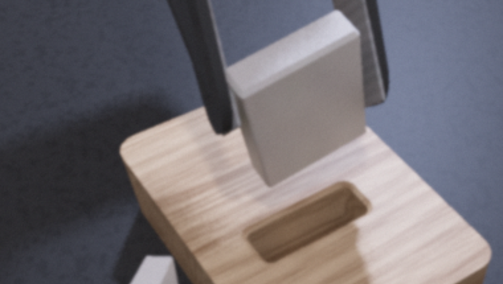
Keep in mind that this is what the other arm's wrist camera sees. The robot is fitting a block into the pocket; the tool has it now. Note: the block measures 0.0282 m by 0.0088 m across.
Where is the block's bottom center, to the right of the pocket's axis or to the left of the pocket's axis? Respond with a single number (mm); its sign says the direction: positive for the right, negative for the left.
1.5

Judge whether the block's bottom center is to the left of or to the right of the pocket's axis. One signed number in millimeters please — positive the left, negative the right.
-1.5

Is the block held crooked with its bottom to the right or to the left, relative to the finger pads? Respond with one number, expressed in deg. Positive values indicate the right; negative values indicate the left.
15.3

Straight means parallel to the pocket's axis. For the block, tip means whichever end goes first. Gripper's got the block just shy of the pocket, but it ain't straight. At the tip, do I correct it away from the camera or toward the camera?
Toward

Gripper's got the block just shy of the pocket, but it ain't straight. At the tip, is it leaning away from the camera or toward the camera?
Away

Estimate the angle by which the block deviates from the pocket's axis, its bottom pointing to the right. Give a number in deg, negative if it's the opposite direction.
5.0

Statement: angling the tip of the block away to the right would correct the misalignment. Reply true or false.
false

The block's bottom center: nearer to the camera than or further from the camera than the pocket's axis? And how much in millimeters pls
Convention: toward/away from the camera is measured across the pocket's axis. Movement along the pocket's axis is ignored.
further, 11.1 mm

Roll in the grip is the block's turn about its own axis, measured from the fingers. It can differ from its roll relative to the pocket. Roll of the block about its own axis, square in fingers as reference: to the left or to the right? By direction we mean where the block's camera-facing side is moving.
right

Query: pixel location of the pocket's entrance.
(308, 220)

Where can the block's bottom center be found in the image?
(310, 150)

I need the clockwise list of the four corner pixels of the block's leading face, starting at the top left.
(256, 167), (347, 116), (362, 133), (271, 186)

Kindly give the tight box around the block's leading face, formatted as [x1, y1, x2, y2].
[256, 116, 362, 186]

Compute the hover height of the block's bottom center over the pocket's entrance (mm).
12.8 mm

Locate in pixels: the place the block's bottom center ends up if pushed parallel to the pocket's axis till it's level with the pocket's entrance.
(312, 187)
